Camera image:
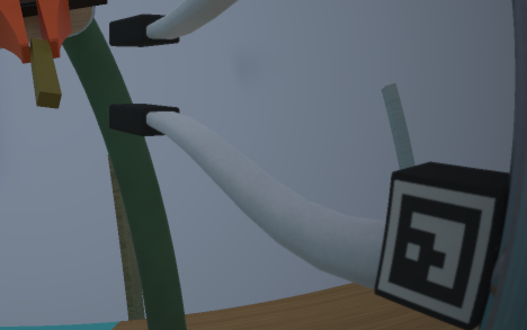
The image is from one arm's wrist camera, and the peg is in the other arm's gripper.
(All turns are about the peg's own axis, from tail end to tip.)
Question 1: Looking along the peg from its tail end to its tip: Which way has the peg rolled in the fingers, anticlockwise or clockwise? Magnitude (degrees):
anticlockwise, 18°
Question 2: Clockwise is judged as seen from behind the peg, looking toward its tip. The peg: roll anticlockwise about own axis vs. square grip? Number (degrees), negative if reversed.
18
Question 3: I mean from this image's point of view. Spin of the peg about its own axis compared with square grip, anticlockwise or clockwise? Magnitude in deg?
clockwise, 18°
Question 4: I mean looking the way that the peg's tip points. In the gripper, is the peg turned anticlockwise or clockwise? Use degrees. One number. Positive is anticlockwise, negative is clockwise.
18
